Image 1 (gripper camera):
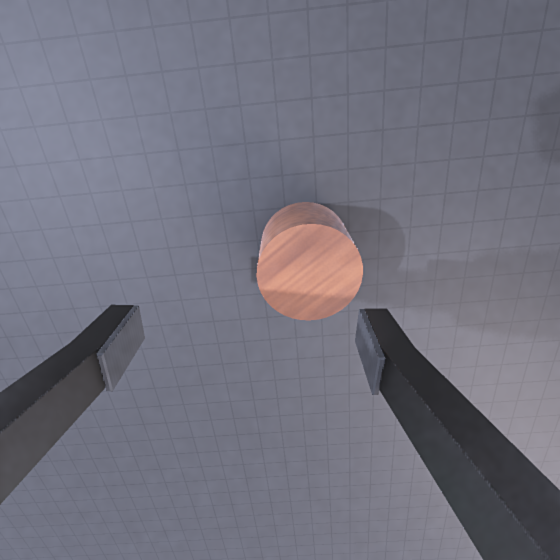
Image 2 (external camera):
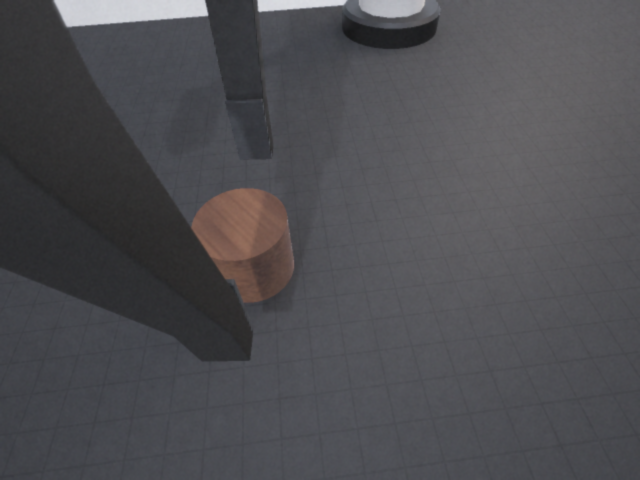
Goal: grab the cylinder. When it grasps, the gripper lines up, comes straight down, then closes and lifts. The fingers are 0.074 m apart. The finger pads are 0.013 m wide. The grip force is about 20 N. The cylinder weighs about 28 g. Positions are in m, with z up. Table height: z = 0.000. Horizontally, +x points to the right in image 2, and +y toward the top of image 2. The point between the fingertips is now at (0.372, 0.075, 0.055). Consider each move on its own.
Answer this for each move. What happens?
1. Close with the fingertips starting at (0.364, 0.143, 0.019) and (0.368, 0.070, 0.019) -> It's held firmly, and lifts cleanly.
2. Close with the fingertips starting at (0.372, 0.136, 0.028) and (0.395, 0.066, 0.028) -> A finger catches its edge, and pushes it aside.
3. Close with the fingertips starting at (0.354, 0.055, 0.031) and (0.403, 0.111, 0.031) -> It slips out as the fingers close.
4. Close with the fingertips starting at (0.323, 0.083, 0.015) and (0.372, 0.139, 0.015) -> It slips out as the fingers close.
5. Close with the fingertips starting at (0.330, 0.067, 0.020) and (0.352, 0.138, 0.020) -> It slips out as the fingers close.
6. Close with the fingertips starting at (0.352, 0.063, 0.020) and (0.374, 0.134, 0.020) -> It's held firmly, and lifts cleanly.
